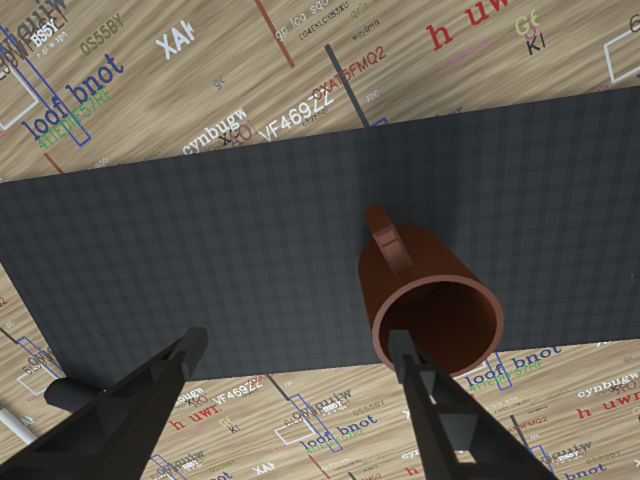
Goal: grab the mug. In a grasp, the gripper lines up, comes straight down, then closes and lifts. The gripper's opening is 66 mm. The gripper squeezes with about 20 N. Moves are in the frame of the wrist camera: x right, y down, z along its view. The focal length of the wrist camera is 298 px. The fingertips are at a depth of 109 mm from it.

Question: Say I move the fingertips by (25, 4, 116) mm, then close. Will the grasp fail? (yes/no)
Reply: no

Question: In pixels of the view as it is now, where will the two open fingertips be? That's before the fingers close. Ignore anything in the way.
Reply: (298, 291) and (386, 292)

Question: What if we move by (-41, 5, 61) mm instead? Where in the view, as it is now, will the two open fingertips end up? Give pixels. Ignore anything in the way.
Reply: (176, 310) and (291, 312)

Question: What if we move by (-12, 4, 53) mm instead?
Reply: (222, 311) and (343, 313)

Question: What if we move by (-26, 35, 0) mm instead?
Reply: (138, 429) and (318, 433)

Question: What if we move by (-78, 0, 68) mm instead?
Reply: (120, 298) and (230, 300)
